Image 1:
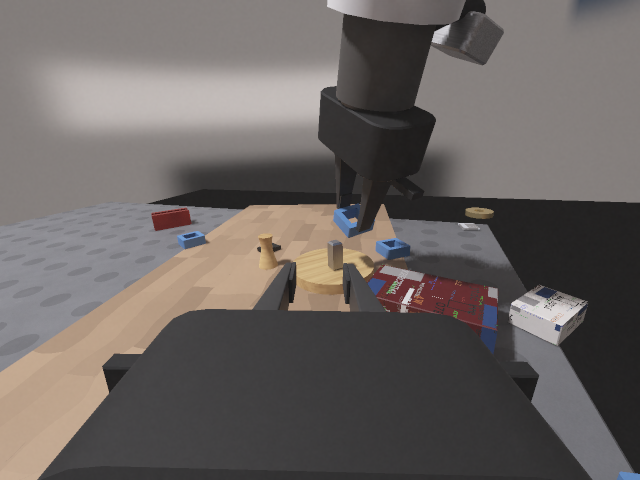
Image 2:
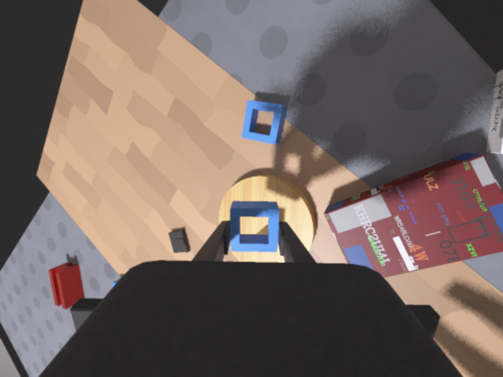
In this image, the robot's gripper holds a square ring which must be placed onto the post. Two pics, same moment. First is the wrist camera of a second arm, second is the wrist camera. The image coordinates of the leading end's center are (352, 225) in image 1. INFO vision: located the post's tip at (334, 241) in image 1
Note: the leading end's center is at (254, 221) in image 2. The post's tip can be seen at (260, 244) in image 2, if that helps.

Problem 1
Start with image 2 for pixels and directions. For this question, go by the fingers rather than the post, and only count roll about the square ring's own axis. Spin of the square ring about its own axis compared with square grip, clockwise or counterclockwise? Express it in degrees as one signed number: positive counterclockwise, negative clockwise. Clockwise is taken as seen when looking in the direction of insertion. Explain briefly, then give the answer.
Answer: Across its leading end, its midline runs from (232, 221) to (276, 222)
Square in the fingers, that would run from (232, 221) to (276, 222)
So it's rolled about 0°
Answer: 0
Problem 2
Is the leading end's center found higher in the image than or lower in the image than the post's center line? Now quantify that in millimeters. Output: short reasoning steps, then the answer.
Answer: Leading end at (254, 221), post at (260, 244)
Gap along the axis ≈ 12.9 mm
Pushed straight on, it lands at (261, 216)
Its miss has a component of 28.0 px toward the top of the picture
Scale that way ≈ 1.32 px/mm
Offset = 28.0 / 1.32 = 21.2 mm
Answer: 21.2 mm higher
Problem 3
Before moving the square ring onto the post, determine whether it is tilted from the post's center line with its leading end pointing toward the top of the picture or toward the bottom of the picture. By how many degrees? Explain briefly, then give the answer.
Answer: Leading end at (254, 221)
10 mm back along its center line: (254, 228)
If it were straight, that would be at (247, 226)
The difference has a component of 1.7 px toward the bottom of the picture
At about 1.53 px/mm, that's 1.7 / 1.53 = 1.1 mm
Its rear end leans asin(1.1 / 10) = 6° that way, so its leading end points toward the top of the picture
Answer: 6 degrees up
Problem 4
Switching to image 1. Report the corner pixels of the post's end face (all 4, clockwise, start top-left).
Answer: (329, 241), (336, 239), (340, 241), (333, 243)
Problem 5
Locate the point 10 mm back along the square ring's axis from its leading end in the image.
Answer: (354, 217)
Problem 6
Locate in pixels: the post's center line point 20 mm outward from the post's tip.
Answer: (334, 222)
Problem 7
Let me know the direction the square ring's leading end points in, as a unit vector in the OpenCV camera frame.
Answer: [-0.06, 0.75, 0.65]
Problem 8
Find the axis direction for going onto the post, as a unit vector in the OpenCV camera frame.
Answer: [0.05, 0.95, 0.30]
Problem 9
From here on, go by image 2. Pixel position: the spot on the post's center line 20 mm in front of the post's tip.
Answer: (249, 256)
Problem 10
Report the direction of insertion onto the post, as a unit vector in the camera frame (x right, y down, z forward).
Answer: [0.41, -0.17, 0.90]
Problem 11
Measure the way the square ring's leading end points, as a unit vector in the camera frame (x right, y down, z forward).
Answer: [0.02, -0.29, 0.96]
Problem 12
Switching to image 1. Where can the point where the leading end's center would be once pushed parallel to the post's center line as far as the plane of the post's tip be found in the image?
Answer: (352, 237)
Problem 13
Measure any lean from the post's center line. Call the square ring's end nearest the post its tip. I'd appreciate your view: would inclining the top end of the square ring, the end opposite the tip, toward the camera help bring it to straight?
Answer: No
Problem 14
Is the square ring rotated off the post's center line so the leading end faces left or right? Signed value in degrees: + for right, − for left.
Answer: -8
